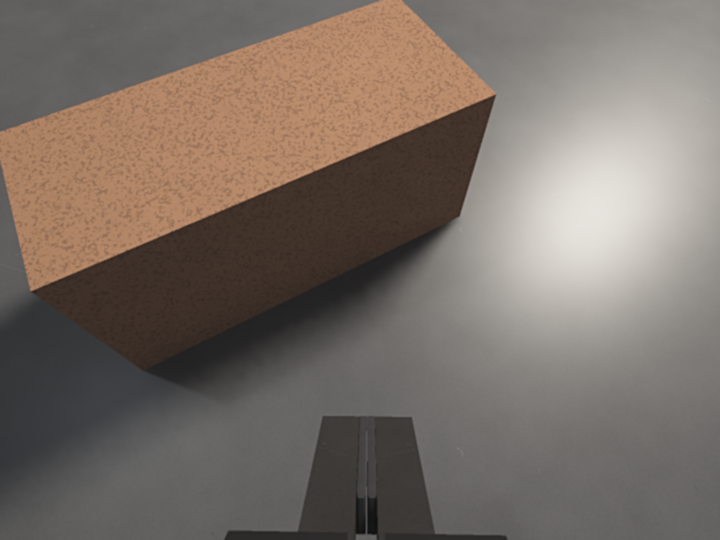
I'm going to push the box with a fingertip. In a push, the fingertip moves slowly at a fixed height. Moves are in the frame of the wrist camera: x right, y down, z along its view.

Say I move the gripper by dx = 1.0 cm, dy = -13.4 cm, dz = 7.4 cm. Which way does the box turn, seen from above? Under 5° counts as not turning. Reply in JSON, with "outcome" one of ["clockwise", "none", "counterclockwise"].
{"outcome": "counterclockwise"}

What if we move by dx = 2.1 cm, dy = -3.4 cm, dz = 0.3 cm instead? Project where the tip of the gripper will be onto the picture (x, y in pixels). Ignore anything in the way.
(440, 307)

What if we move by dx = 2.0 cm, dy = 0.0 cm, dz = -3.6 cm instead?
(470, 492)
